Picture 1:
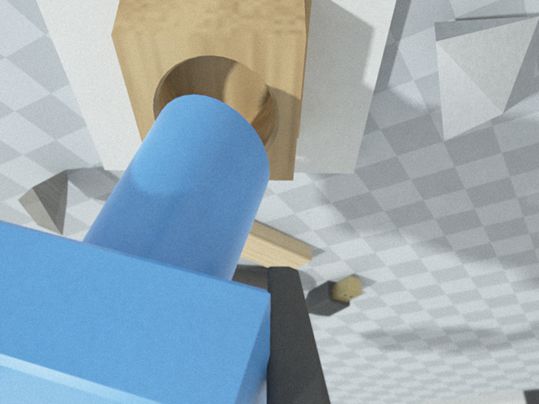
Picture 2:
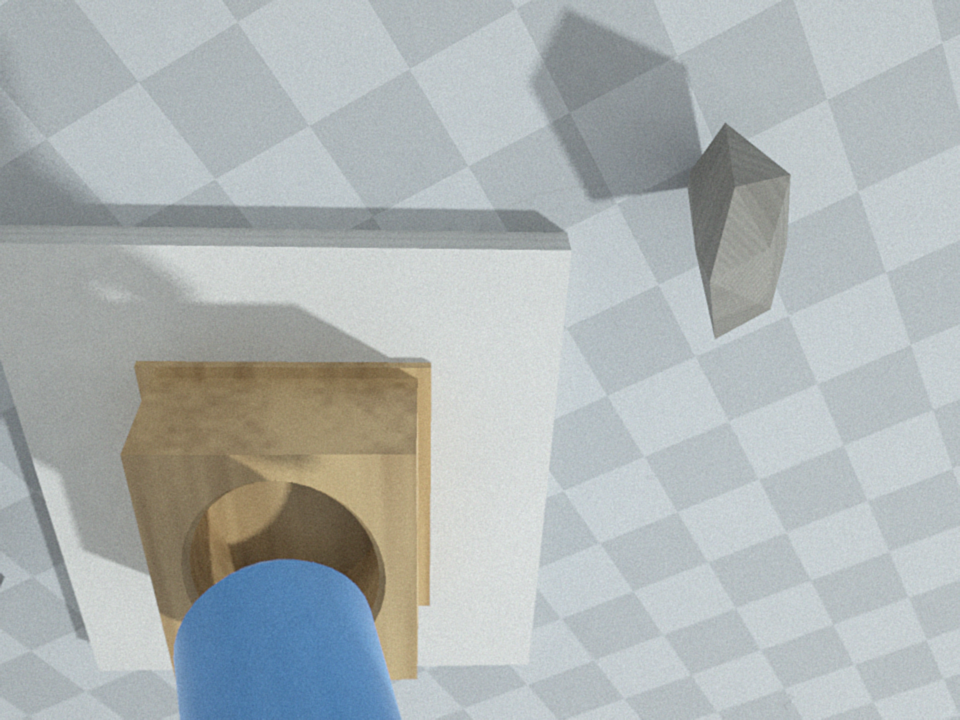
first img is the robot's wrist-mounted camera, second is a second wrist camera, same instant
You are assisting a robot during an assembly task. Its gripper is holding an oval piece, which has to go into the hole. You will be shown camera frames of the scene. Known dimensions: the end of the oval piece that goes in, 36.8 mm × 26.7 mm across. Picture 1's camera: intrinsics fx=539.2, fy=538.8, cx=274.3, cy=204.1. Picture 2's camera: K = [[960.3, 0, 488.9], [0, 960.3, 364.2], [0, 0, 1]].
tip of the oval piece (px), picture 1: [214, 155]
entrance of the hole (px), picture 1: [217, 119]
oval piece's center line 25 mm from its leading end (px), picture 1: [170, 244]
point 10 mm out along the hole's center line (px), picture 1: [214, 153]
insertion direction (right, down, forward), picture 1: [0.00, -0.84, 0.54]
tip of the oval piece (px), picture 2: [275, 639]
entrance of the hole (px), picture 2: [285, 579]
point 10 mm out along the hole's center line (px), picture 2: [276, 635]
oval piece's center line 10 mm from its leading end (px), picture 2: [288, 703]
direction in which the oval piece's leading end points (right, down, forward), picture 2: [-0.32, -0.63, 0.71]
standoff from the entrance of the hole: 10.6 mm
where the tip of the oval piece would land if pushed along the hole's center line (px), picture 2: [285, 580]
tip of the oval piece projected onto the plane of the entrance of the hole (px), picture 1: [217, 119]
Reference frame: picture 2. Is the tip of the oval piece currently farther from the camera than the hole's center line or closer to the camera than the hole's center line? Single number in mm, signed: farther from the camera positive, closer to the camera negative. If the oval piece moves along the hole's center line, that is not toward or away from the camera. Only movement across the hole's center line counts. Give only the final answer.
0.1
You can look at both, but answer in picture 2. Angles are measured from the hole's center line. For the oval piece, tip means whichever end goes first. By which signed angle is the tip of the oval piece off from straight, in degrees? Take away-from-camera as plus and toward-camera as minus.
-2°
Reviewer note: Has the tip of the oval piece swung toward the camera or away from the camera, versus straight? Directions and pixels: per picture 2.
The tip has swung 2° toward the camera.
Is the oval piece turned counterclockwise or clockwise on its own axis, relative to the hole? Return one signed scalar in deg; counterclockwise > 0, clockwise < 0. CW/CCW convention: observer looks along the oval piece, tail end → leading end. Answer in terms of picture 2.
1
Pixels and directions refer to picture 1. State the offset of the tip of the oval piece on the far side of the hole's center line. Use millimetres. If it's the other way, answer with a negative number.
-0.1
